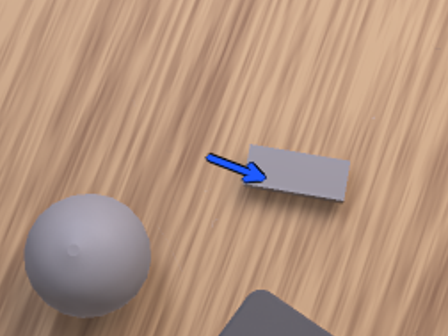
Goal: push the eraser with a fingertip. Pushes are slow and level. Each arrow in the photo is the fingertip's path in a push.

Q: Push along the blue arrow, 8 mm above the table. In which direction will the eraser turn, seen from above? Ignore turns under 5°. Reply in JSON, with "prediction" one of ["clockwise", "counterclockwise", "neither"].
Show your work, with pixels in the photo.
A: The push goes from [209, 157] to [261, 177].
In the photo, it goes mostly right.
The center of mass is at [297, 174].
The push's line passes below the center of mass.
Pushing right, below the center of mass, turns it counterclockwise.
Answer: {"prediction": "counterclockwise"}
